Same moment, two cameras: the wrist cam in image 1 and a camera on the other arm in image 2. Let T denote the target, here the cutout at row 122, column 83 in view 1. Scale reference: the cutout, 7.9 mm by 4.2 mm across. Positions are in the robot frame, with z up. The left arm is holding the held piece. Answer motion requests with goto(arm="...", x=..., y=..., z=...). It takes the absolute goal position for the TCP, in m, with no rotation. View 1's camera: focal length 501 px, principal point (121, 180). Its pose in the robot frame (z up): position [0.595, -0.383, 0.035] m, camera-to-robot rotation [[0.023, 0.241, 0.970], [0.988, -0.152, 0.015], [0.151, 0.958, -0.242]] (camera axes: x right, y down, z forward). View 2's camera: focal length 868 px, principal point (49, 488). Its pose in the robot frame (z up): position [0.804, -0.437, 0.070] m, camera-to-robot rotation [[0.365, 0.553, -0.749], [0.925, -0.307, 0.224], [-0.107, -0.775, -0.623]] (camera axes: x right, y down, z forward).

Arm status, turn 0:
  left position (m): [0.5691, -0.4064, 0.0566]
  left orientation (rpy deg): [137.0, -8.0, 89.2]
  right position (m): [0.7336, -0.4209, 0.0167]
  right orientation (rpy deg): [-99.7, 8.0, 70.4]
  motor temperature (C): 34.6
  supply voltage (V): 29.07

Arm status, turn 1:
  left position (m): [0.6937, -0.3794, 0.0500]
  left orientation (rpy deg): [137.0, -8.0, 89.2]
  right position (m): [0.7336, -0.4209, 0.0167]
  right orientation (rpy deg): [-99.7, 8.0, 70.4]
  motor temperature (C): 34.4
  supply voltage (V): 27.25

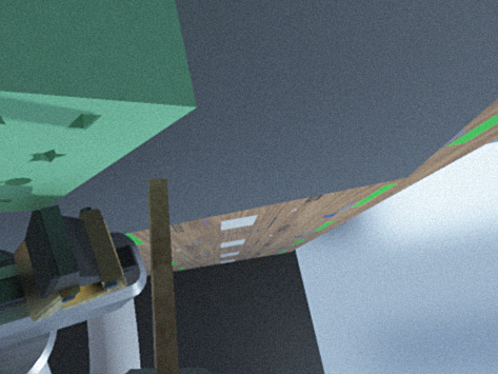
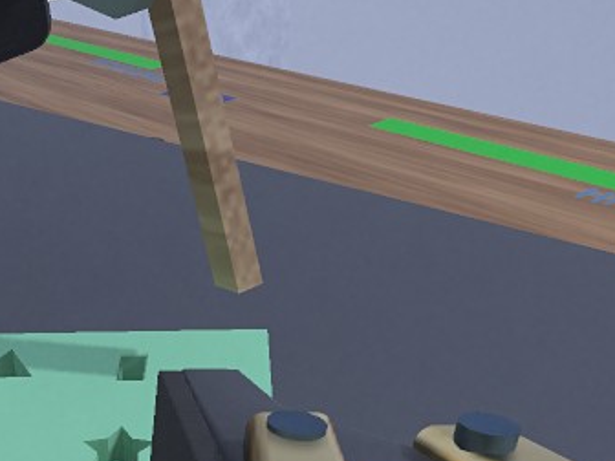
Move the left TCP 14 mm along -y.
goto(arm="left", x=0.6937, y=-0.3934, z=0.0500)

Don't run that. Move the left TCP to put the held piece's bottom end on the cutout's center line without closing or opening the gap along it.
goto(arm="left", x=0.6849, y=-0.3932, z=0.0500)
